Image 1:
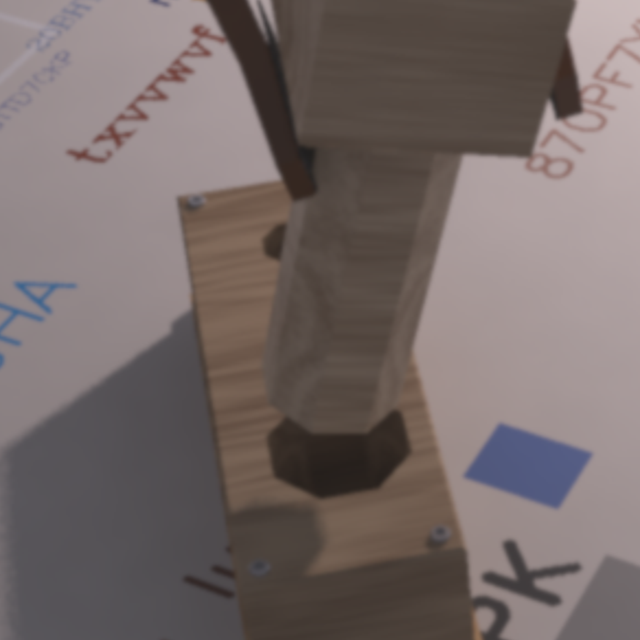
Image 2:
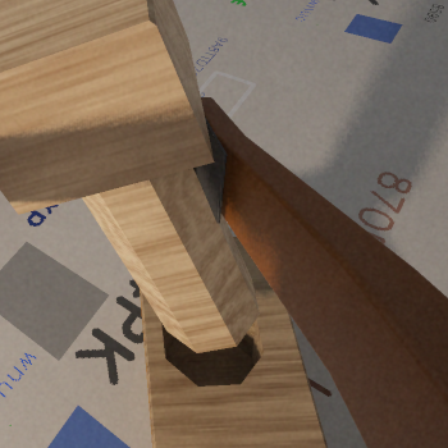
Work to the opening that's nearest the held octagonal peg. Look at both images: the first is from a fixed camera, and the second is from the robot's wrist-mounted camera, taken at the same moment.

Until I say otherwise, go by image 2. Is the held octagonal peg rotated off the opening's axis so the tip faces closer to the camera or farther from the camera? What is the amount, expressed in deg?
1° closer

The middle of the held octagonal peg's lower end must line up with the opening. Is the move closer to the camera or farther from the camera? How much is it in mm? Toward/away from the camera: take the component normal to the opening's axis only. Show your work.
Image 2: tip at [209, 305], opening at [210, 335]
Image 1: tip at [329, 384], opening at [338, 444]
Let g be the gap along the axis, d the offset away from image 2's camera, and s the offset to the right in image 2
s ≈ 0.0 mm
In image 2 it looks 9.8 mm out along the axis: 0.44 g + 0.9 d = 9.8
In image 1 it looks 14.7 mm out along the axis: 0.7 g - 0.71 d + 0.06 s = 14.7
Solving: g = 21.4 mm, d = 0.4 mm
Final answer: 0.4 mm closer

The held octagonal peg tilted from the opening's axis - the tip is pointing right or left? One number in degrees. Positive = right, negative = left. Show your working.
Tip at [209, 305]
50 mm back along its center line: [162, 217]
If it were straight, that would be at [206, 218]
The difference has a component of 44.3 px left
At about 3.42 px/mm, that's 44.3 / 3.42 = 13.0 mm
Its top leans asin(13.0 / 50) = 15° that way, so its tip points right
Final answer: 15
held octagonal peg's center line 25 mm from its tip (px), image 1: [346, 310]
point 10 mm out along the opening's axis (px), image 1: [334, 416]
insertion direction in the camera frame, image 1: [0.02, 0.67, 0.74]
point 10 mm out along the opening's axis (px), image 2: [210, 322]
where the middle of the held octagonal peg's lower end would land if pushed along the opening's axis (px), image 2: [210, 334]
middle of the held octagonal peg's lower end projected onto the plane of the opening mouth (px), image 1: [338, 446]
